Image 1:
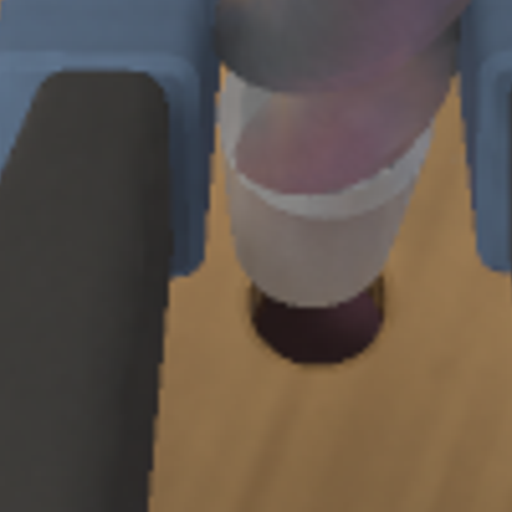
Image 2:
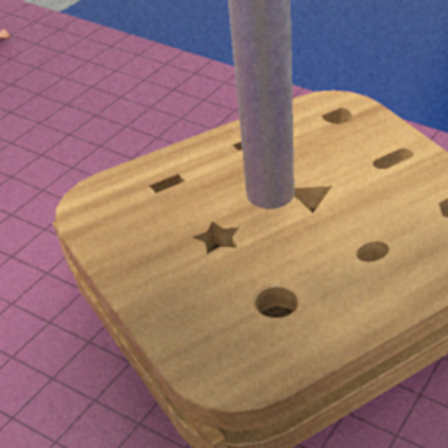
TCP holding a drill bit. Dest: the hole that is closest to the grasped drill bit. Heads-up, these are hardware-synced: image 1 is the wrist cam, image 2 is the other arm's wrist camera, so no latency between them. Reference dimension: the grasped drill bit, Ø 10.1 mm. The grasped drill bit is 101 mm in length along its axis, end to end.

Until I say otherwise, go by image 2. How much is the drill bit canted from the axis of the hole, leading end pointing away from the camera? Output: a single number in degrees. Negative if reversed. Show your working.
If it were straight, the drill bit would be seen about 52° from end-on
It's seen about 49° from end-on
Its top leans 52 - 49 = 3° nearer to the camera, so its leading end points further from the camera
Answer: +3
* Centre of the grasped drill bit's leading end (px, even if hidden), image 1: (312, 233)
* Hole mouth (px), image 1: (317, 299)
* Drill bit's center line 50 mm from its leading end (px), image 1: (328, 95)
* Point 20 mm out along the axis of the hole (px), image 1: (314, 260)
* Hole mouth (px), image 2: (276, 300)
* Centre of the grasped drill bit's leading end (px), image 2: (270, 196)
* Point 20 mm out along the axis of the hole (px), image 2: (273, 238)
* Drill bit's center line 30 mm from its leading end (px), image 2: (263, 64)
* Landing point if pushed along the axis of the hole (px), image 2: (276, 300)
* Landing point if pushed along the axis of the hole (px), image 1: (317, 299)
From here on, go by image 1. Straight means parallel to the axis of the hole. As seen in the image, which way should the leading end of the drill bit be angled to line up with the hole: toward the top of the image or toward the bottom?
bottom
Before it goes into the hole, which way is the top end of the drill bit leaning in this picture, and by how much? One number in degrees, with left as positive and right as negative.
-2°
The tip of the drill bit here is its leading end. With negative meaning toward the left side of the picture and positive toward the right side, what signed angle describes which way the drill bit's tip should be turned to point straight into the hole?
+2°
